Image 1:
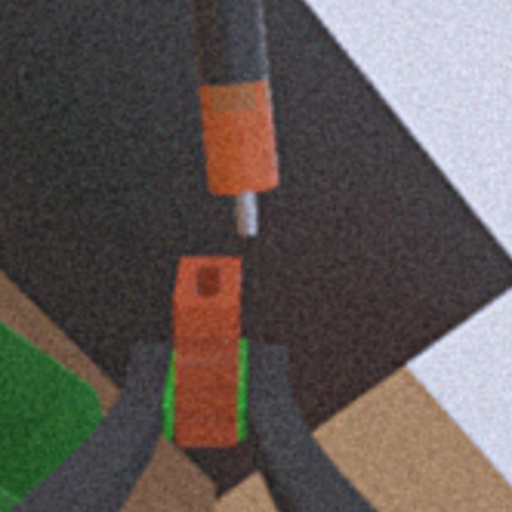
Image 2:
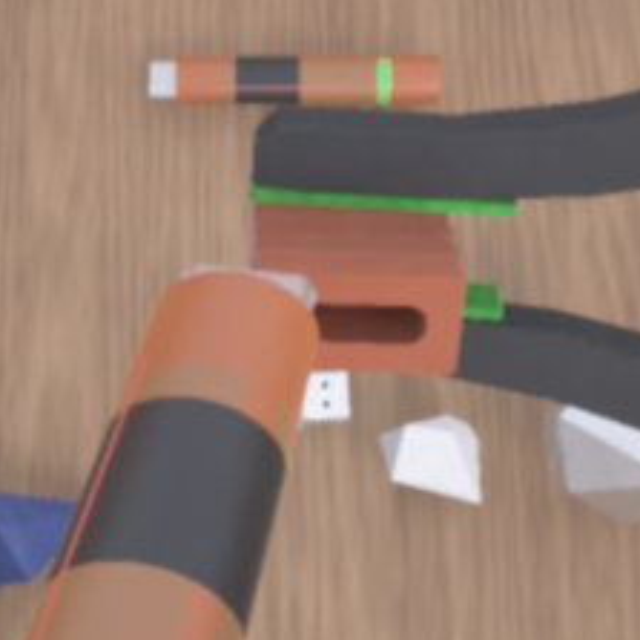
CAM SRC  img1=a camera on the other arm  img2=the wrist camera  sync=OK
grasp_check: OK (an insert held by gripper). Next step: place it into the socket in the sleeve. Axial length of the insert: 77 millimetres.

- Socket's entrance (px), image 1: [208, 280]
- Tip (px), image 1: [247, 228]
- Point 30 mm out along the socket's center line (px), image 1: [208, 86]
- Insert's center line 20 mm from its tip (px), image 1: [235, 102]
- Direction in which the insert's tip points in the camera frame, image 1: [0.09, 0.99, 0.13]
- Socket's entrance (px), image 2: [357, 323]
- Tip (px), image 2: [249, 283]
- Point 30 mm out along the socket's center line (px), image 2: [384, 527]
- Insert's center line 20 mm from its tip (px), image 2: [202, 432]
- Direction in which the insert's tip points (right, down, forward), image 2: [0.25, -0.60, 0.76]
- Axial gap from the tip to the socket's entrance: 4.7 mm
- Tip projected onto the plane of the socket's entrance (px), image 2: [249, 258]
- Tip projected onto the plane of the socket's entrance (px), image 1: [247, 256]
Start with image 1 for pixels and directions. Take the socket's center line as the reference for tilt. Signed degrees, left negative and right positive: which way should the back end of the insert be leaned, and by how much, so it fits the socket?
+6°
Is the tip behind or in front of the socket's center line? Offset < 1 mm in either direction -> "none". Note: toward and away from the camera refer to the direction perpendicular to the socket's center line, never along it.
Behind
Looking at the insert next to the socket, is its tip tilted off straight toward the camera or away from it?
Its tip is tilted off toward the camera.
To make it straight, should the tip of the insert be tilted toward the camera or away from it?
The tip should be tilted 10° away from the camera.
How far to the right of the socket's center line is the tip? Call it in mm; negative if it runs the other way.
6.0
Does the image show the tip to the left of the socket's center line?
No
